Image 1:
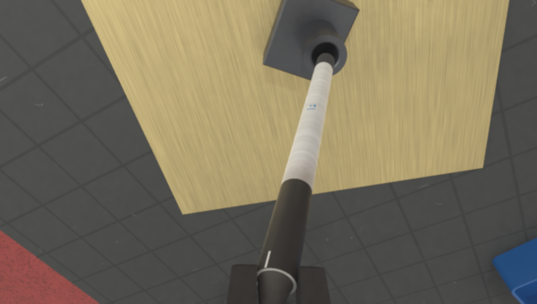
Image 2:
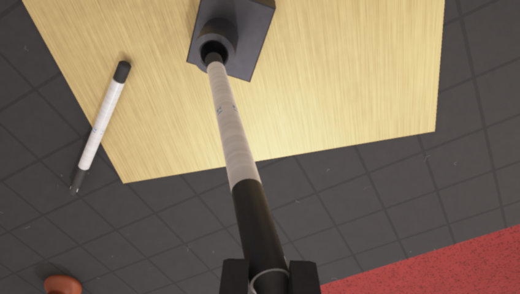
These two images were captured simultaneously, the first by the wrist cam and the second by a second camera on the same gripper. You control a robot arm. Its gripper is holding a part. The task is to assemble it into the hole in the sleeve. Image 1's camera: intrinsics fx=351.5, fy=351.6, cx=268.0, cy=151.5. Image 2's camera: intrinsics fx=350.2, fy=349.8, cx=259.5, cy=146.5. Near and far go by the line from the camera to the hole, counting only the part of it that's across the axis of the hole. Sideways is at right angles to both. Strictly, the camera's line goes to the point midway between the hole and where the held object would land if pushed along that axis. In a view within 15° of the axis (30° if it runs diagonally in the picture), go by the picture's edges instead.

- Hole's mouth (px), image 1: (325, 57)
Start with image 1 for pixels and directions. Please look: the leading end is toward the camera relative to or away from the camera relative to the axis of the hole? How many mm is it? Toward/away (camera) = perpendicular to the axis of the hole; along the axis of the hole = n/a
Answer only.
Toward, 1 mm
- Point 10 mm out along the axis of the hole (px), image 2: (211, 61)
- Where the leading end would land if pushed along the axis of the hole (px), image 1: (324, 56)
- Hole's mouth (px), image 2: (213, 54)
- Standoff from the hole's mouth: 7 mm
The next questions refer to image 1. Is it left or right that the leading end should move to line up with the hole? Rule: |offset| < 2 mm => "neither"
neither
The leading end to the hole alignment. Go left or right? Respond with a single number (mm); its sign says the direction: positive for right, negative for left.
1
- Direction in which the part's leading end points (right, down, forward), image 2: [-0.20, -0.54, 0.82]
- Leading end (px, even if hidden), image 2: (213, 59)
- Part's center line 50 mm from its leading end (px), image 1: (316, 101)
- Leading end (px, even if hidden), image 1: (325, 60)
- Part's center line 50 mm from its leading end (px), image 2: (223, 100)
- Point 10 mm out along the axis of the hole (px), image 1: (327, 63)
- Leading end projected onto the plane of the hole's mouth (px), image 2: (214, 55)
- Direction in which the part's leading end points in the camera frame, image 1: [0.21, -0.54, 0.81]
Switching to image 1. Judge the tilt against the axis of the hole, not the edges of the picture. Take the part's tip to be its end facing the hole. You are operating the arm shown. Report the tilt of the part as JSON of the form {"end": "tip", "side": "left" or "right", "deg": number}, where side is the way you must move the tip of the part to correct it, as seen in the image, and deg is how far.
{"end": "tip", "side": "left", "deg": 11}
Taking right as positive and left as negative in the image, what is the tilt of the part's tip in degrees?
11°
